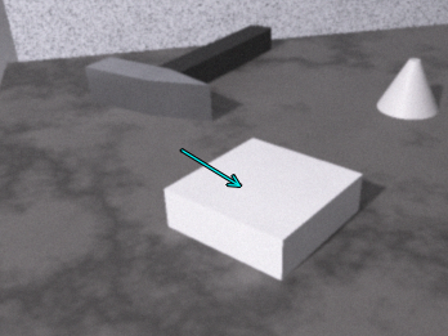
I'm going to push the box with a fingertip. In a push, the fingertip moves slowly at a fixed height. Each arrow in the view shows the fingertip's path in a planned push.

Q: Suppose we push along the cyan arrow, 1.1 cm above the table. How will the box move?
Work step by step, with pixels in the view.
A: The push goes from (181, 150) to (239, 185).
In the view, it goes mostly right.
The center of mass is at (265, 200).
The push's line passes through the center of mass.
Pushing right, through the center of mass, slides it with almost no turn.
Answer: It slides along with almost no turn.
